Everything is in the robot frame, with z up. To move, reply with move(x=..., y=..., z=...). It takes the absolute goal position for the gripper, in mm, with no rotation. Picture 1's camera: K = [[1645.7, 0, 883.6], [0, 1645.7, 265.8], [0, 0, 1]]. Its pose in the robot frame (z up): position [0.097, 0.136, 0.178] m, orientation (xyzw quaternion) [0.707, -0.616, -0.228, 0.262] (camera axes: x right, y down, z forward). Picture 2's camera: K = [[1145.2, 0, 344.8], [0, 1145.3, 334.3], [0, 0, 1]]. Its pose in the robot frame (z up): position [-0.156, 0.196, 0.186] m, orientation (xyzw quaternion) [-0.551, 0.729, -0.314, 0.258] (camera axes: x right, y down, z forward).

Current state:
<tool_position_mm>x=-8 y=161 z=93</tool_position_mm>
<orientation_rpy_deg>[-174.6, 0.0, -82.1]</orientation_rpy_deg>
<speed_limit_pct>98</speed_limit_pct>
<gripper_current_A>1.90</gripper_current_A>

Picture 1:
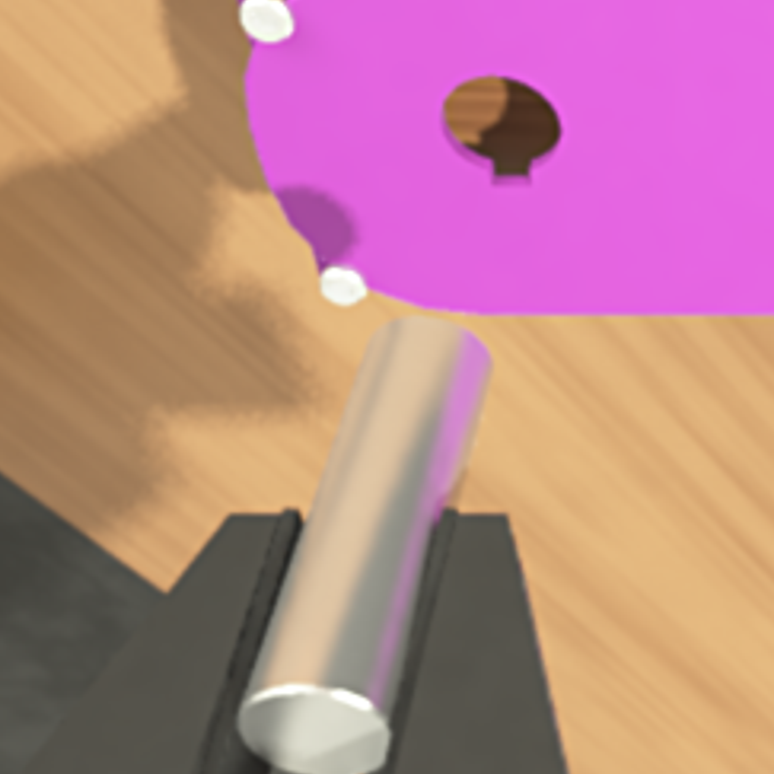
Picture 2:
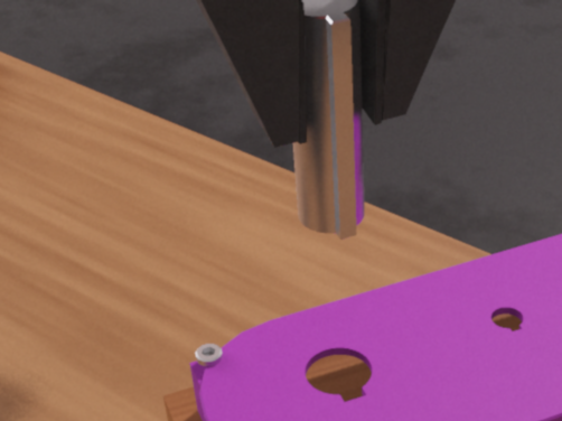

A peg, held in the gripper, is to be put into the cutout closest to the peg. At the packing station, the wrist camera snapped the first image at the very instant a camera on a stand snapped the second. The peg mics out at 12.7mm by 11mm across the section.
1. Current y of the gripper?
161 mm

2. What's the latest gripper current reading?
1.90 A

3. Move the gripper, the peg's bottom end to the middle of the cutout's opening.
move(x=-8, y=161, z=58)
